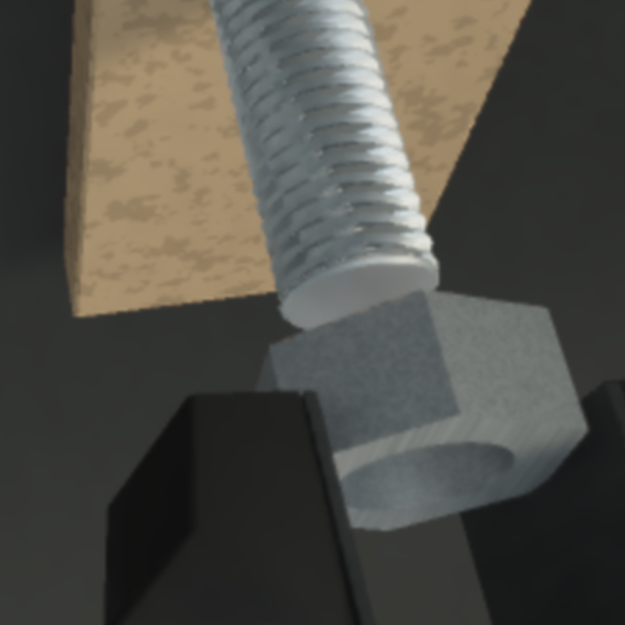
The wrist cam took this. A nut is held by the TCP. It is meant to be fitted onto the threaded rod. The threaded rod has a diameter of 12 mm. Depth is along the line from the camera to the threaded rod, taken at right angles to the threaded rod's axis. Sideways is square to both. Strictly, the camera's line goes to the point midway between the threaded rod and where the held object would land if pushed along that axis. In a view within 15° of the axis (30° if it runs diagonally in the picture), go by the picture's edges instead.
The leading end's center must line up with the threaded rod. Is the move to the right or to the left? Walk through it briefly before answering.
Leading end at (387,358), threaded rod at (359,298)
Gap along the axis ≈ 5.7 mm
Pushed straight on, it lands at (371,295)
Its miss has a component of 12.3 px to the right
Scale that way ≈ 14.12 px/mm
Offset = 12.3 / 14.12 = 0.9 mm
Answer: left

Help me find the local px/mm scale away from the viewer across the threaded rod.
5.6

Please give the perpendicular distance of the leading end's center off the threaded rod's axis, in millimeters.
0.9 mm

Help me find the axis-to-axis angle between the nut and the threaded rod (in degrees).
1°
